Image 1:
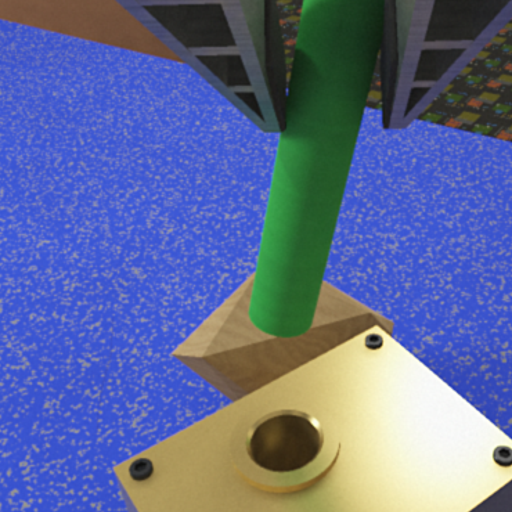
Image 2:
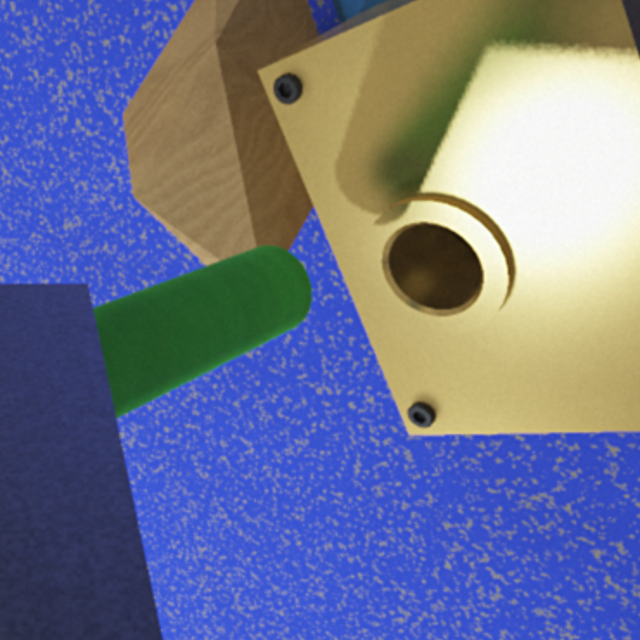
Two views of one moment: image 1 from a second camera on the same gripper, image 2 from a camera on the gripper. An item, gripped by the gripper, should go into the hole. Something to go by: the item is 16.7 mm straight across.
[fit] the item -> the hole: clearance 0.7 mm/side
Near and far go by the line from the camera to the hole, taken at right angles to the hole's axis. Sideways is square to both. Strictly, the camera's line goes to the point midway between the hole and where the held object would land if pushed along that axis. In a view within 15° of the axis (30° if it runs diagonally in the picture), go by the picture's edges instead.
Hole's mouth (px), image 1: (284, 439)
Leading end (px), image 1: (280, 315)
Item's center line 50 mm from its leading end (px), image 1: (317, 141)
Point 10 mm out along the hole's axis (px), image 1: (282, 413)
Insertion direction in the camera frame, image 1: [0.02, 0.79, 0.61]
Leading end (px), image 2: (272, 289)
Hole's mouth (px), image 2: (431, 270)
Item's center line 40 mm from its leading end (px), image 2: (134, 349)
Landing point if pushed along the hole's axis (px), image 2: (339, 233)
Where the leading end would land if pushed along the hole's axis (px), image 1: (287, 383)
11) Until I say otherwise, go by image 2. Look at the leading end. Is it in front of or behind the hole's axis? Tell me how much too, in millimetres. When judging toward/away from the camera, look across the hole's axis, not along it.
Behind, 9.2 mm
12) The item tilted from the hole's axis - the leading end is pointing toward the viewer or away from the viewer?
Away
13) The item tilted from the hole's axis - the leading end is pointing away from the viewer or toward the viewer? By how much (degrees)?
Away, 11°
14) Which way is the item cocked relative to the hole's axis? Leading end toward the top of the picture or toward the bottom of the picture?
Down
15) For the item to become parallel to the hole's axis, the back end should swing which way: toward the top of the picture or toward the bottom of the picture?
Down
